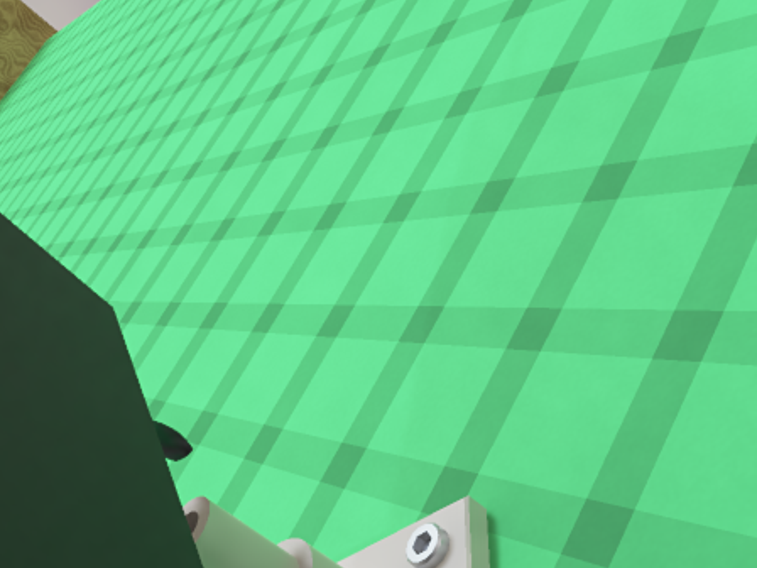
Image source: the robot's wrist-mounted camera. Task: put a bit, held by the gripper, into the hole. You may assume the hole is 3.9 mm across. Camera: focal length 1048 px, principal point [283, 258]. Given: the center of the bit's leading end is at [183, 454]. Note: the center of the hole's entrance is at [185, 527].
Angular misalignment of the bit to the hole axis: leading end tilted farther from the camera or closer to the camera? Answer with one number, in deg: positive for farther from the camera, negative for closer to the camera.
2
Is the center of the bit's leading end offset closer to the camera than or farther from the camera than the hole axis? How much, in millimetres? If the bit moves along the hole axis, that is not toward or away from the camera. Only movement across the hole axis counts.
7.1 mm farther
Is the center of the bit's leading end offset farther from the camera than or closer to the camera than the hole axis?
Farther
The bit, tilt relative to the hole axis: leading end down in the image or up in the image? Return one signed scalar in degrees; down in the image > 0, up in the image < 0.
3
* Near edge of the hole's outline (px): [192, 532]
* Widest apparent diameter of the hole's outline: 38 px
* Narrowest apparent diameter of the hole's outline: 16 px
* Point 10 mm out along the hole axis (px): [111, 479]
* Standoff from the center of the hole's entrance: 1.7 mm
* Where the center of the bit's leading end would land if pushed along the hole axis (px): [194, 462]
